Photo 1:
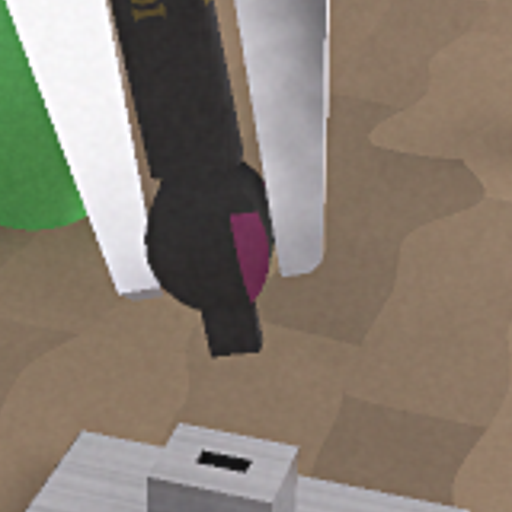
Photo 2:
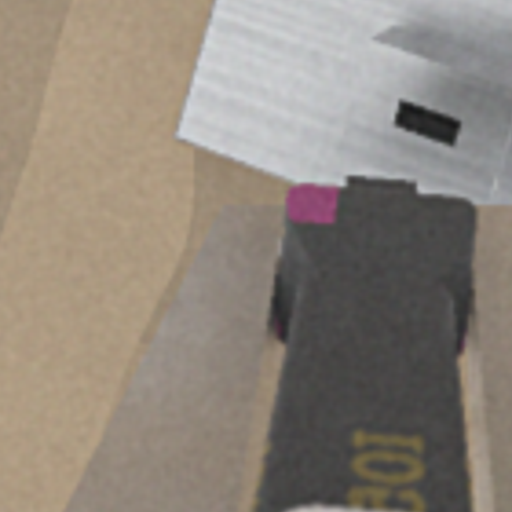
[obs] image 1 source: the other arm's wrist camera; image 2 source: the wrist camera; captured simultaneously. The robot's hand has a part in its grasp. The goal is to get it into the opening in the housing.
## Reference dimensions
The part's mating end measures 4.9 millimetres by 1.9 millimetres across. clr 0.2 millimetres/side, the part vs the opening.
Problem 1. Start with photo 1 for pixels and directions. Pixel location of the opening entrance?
[223, 461]
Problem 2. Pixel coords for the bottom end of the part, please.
[237, 350]
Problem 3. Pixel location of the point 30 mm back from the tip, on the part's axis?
[171, 45]
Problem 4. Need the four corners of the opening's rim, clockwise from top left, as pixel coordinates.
[202, 450], [252, 460], [246, 473], [195, 462]
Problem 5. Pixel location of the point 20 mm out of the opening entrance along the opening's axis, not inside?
[228, 286]
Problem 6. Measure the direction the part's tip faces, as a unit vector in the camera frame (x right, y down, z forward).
[0.20, 0.83, 0.52]
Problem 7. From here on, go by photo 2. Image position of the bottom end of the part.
[380, 190]
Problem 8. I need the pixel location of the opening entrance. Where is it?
[427, 123]
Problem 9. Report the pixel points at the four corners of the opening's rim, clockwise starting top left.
[400, 98], [462, 120], [454, 147], [392, 125]
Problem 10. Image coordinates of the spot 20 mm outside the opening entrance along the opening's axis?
[365, 194]
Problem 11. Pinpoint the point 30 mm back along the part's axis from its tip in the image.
[366, 444]
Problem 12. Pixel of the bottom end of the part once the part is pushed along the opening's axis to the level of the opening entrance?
[414, 149]
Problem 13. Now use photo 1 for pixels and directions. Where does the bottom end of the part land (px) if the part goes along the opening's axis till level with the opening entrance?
[234, 449]
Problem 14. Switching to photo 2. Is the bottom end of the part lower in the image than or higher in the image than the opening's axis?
lower
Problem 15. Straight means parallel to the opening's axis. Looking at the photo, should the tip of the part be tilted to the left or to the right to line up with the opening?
To the right.
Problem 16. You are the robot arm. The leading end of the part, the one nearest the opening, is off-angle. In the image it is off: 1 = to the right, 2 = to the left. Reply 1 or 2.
2
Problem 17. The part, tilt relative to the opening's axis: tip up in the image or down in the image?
up
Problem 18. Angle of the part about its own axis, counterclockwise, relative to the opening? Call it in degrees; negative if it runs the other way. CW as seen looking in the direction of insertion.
11.1
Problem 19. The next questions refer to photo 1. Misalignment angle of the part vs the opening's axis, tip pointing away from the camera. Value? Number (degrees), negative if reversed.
-4.0
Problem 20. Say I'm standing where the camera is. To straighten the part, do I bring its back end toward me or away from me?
Toward
